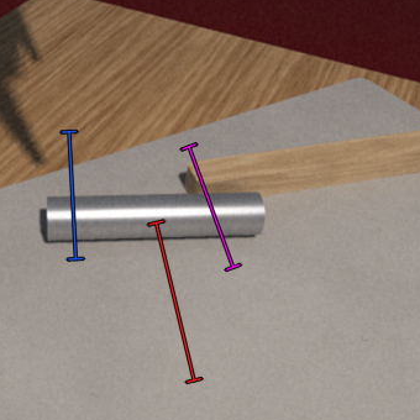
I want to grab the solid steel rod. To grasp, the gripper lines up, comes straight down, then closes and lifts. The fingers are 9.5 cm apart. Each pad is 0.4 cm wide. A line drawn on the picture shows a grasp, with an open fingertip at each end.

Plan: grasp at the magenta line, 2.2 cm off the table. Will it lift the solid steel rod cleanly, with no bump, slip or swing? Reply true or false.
false
